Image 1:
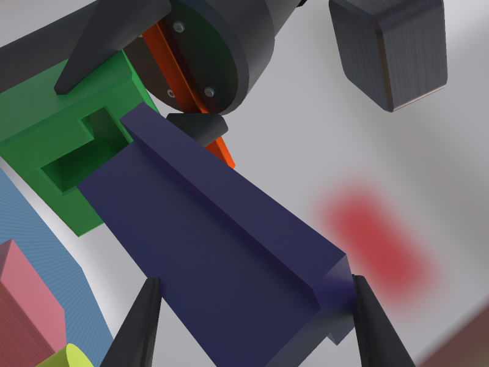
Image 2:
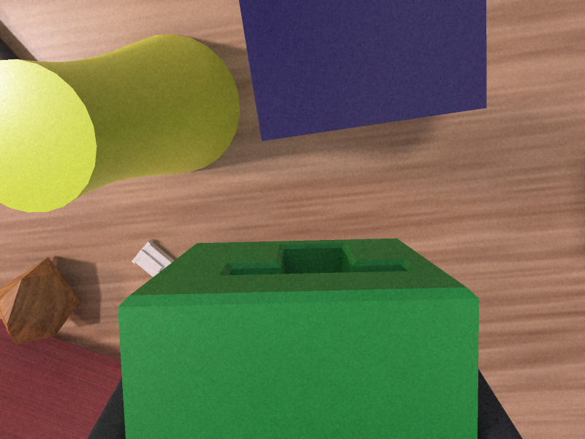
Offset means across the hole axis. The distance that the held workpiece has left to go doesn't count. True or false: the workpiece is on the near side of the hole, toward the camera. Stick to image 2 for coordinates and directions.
True
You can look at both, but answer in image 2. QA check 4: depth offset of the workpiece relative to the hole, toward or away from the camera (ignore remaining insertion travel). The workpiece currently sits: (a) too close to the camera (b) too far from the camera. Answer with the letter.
a
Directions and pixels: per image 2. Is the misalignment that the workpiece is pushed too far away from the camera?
No
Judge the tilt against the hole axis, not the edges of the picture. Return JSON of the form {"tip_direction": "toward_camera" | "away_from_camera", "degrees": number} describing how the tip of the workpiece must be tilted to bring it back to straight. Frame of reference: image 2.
{"tip_direction": "toward_camera", "degrees": 16}
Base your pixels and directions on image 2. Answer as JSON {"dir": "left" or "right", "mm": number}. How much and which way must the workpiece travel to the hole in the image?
{"dir": "left", "mm": 8}
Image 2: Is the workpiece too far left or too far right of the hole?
right
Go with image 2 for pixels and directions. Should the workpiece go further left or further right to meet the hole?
left
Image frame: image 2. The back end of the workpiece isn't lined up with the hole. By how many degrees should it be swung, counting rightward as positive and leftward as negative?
+5°
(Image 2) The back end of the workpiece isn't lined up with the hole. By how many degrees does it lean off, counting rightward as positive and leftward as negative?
-5°
